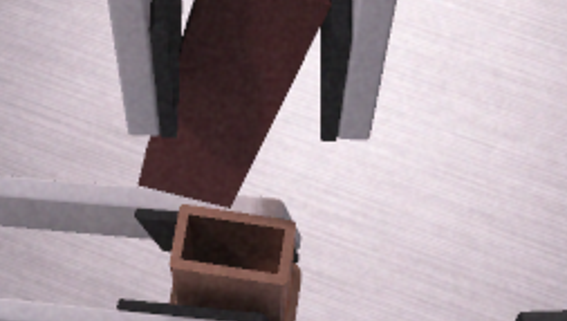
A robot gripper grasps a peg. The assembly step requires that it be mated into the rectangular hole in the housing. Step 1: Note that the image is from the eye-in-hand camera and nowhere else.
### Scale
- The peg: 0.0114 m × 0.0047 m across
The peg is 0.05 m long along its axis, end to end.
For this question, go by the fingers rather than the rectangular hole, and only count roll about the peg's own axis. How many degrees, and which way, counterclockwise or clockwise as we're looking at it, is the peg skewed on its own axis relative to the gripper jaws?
10 degrees clockwise
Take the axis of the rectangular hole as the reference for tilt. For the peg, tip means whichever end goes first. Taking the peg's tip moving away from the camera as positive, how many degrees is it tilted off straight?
-2°
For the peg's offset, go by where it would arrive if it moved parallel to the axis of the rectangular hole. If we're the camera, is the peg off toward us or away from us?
away from us
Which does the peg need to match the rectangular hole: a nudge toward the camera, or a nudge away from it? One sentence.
It needs a nudge toward the camera.
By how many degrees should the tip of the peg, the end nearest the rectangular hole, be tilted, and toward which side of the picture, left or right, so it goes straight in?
11° to the right
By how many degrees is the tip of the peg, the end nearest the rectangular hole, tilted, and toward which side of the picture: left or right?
11° to the left
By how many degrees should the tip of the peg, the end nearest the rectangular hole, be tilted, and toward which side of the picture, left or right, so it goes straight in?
11° to the right
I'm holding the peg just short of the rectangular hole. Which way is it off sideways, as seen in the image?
Left.
